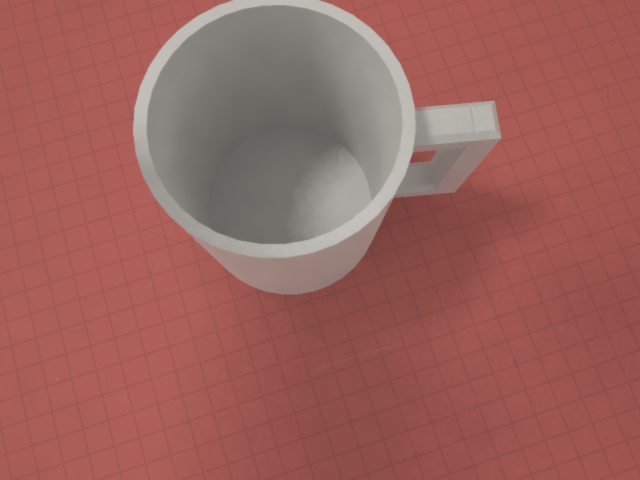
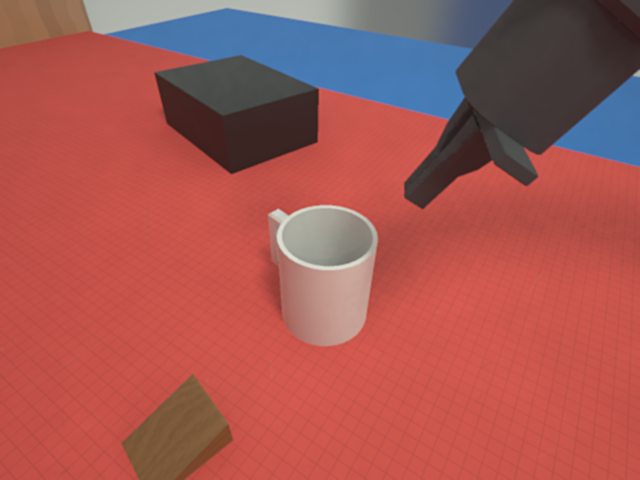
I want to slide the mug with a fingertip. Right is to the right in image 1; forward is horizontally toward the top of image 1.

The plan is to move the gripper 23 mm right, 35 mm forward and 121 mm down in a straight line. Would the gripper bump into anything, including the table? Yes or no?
Yes
